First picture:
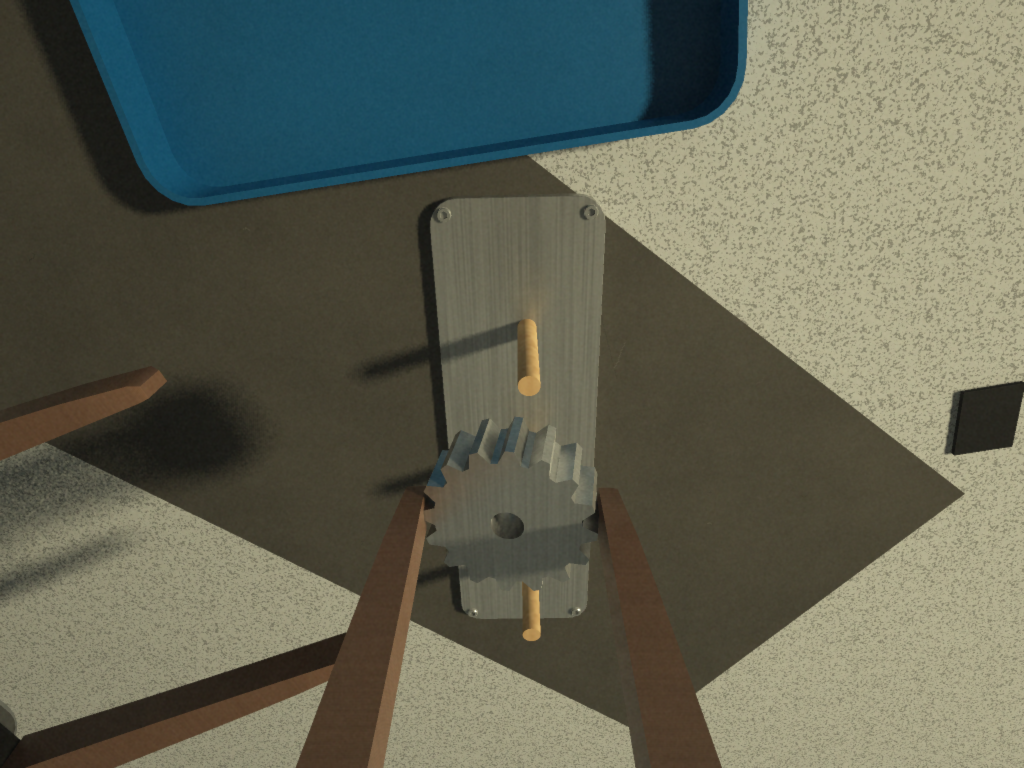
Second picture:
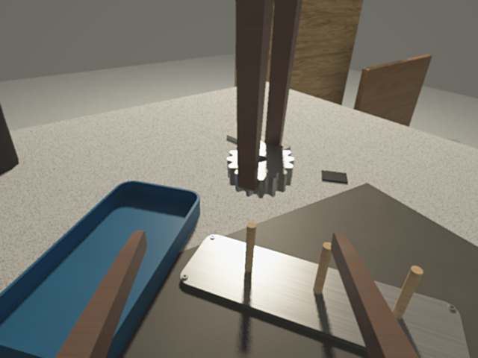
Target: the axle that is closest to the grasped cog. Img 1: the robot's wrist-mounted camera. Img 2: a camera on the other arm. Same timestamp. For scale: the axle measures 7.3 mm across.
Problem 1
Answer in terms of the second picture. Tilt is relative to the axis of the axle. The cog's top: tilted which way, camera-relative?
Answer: Toward the camera.
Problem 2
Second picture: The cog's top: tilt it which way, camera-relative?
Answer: Away from the camera.
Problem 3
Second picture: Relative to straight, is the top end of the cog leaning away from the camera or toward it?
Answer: It leans 8.2 degrees toward the camera.
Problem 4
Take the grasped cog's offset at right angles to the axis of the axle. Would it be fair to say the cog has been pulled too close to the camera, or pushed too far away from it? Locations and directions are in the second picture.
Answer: pulled
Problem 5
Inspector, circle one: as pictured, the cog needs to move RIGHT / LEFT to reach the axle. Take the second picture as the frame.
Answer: Left
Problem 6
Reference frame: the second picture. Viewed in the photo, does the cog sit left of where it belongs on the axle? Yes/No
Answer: No
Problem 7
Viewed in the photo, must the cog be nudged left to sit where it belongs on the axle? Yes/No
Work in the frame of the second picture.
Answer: Yes
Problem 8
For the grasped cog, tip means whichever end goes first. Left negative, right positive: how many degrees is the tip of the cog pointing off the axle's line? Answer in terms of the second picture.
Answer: 2.5°
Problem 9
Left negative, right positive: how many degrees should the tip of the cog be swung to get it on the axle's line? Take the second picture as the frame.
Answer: -2.5°
